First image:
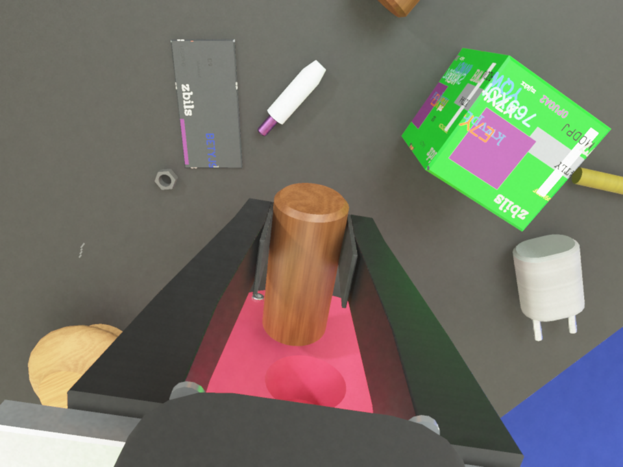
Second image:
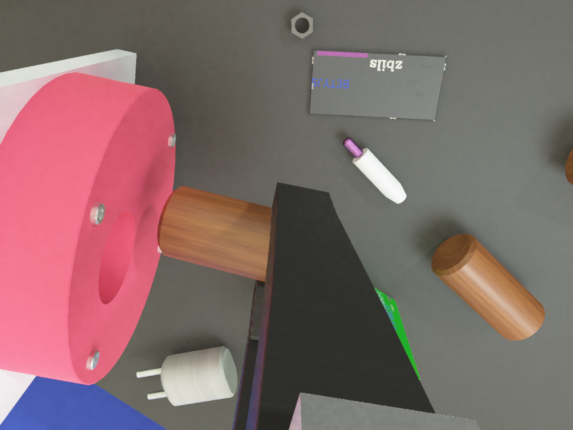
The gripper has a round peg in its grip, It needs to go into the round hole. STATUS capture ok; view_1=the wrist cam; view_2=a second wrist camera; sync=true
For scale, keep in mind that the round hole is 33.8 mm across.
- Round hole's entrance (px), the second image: (118, 256)
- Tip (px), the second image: (170, 219)
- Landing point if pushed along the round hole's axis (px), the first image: (290, 349)
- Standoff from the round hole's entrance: 12.5 mm
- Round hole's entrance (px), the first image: (305, 381)
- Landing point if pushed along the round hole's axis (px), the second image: (138, 213)

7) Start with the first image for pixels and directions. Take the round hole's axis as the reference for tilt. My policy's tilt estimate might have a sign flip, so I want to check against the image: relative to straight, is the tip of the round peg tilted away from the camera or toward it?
The tip is tilted away from the camera.

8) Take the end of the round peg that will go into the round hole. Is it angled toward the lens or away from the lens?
Away from the lens

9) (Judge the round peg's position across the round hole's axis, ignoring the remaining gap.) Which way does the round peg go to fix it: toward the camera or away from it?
Toward the camera, 19.5 mm.

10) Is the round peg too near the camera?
No

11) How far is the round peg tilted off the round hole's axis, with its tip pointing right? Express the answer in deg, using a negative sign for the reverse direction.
1
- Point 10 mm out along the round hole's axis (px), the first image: (309, 362)
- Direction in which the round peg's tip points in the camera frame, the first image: [-0.13, 0.84, 0.53]
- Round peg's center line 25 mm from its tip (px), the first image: (300, 281)
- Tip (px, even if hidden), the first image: (293, 325)
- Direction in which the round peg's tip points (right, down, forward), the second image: [-0.97, -0.24, 0.10]
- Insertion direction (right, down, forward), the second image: [-0.98, -0.20, -0.05]
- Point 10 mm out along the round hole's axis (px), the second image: (146, 261)

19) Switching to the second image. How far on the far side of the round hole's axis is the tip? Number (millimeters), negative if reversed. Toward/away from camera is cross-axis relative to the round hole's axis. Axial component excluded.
13.2

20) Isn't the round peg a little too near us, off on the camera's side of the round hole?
No
